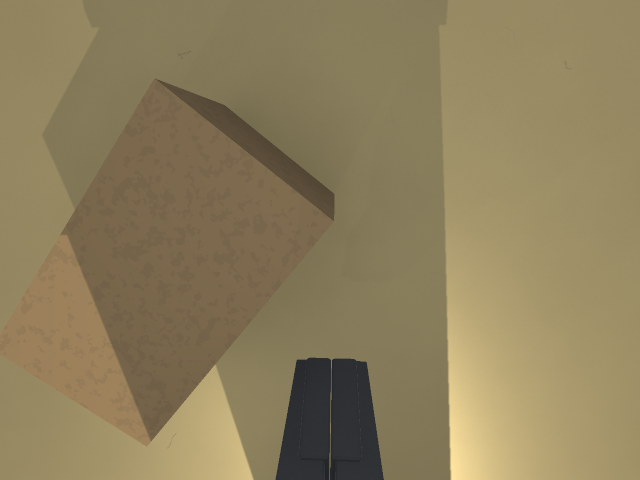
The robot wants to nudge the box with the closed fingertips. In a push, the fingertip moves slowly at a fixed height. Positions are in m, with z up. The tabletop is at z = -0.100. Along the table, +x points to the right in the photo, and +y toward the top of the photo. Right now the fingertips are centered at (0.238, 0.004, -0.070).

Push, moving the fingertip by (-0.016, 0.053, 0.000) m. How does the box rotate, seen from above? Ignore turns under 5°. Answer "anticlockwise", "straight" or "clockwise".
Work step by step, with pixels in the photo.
The push goes from (331, 373) to (276, 211).
In the photo, it goes mostly up.
The center of mass is at (189, 259). Projected to the push's height, it's at (181, 265).
The push's line passes right of the center of mass.
Pushing up, right of the center of mass, turns it counterclockwise.
Answer: anticlockwise

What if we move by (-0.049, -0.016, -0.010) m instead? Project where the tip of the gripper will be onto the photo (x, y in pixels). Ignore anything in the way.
(197, 392)
